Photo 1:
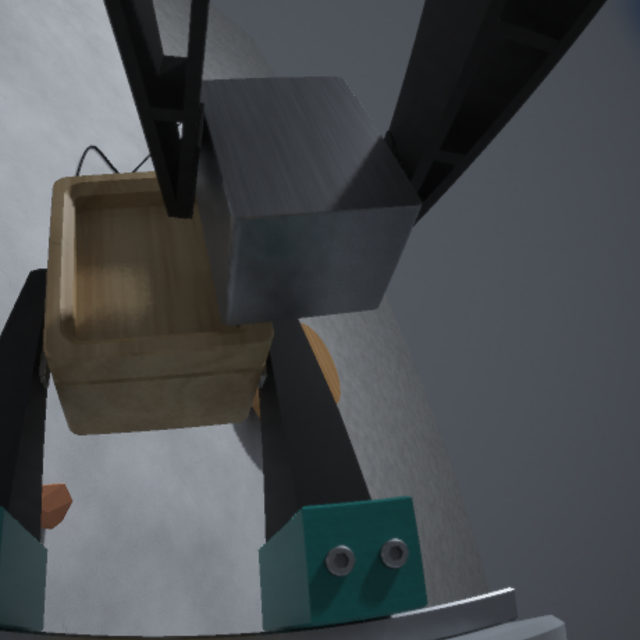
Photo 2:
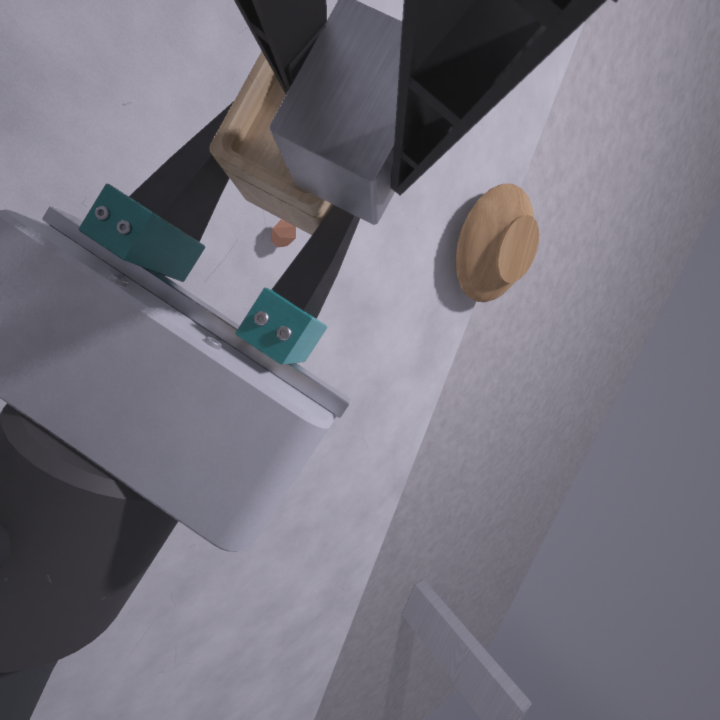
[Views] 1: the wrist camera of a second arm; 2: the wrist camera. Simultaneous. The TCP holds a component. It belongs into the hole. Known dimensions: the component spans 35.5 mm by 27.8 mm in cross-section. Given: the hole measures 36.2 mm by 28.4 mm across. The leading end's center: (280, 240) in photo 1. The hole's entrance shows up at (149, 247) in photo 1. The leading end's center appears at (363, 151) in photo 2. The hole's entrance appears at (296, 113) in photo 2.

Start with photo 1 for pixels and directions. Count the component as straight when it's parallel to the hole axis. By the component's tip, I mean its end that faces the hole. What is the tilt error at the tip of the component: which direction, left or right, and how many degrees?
Right, 2°
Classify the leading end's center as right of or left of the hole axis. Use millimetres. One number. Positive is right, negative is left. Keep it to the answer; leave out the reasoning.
23.6
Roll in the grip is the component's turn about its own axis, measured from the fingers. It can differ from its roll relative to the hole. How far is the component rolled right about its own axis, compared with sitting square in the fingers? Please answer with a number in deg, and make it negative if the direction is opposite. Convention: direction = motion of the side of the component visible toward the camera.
12
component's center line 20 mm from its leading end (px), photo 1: (295, 153)
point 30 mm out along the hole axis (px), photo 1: (148, 107)
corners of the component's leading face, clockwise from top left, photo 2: (350, 78), (435, 118), (376, 226), (292, 184)
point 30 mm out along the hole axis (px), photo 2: (268, 15)
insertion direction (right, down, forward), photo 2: [0.03, 0.02, 1.00]
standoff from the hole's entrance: 2.1 mm
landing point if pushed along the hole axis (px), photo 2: (363, 155)
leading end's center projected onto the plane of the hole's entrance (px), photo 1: (278, 248)
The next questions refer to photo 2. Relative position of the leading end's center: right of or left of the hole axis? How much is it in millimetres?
right, 17.5 mm
